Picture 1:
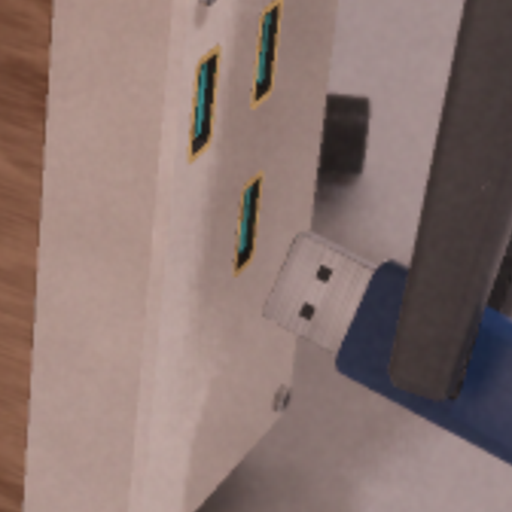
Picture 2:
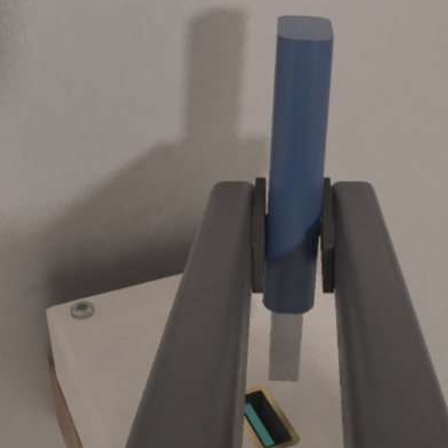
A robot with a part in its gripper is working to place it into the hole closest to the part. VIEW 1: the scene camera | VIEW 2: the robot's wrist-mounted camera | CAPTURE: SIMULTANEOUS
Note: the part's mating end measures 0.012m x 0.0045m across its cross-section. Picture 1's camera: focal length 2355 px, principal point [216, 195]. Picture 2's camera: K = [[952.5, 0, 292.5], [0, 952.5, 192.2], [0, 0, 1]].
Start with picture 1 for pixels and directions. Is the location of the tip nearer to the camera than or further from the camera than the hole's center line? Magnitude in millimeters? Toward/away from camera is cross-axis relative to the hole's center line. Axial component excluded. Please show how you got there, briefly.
Picture 1: tip at [285, 273], hole at [247, 224]
Picture 2: tip at [283, 360], hole at [262, 418]
Let g be the gap along the axis, d the offset away from picture 1's camera, and s the offset downward in picture 1
s ≈ 4.5 mm
In picture 1 it looks 6.5 mm out along the axis: 0.94 g + 0.34 d = 6.5
In picture 2 it looks 3.3 mm across the axis (right is positive): -0.99 d + 0.17 s = 3.3
Solving: g = 7.8 mm, d = -2.6 mm
So: Nearer, 2.6 mm

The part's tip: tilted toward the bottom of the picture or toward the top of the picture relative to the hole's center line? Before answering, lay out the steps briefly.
Tip at [285, 273]
30 mm back along its center line: [487, 378]
If it were straight, that would be at [503, 345]
The difference has a component of 36.3 px toward the bottom of the picture
At about 8.09 px/mm, that's 36.3 / 8.09 = 4.5 mm
Its tail end leans asin(4.5 / 30) = 9° that way, so its tip points toward the top of the picture
So: Up

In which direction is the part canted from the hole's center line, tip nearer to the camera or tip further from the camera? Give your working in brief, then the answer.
If it were straight, the part would be seen about 71° from end-on
It's seen about 69° from end-on
Its tail end leans 71 - 69 = 2° nearer to the camera, so its tip points further from the camera
So: Further

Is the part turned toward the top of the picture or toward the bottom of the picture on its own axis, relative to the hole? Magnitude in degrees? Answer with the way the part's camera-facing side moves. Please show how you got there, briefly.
Across its tip, its midline runs from [266, 314] to [304, 230]
Matched to the hole, that would run from [276, 310] to [294, 234]
So it's rolled about 25° toward the top of the picture
So: Up, 25°
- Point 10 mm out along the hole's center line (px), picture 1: [317, 246]
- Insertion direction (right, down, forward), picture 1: [-0.89, -0.29, 0.36]
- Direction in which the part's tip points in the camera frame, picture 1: [-0.82, -0.42, 0.39]
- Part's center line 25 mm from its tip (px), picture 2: [293, 208]
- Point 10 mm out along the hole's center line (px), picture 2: [261, 367]
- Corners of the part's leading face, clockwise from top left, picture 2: [269, 339], [298, 340], [298, 382], [268, 381]
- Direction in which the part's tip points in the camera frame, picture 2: [-0.06, 0.93, 0.36]
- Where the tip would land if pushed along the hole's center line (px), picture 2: [283, 400]
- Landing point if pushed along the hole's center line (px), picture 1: [230, 254]

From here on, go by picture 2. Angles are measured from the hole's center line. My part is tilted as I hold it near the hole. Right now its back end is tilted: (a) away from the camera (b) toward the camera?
a

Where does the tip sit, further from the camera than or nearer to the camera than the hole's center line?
Further

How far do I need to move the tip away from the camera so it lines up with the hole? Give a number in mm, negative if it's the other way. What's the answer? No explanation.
-4.0
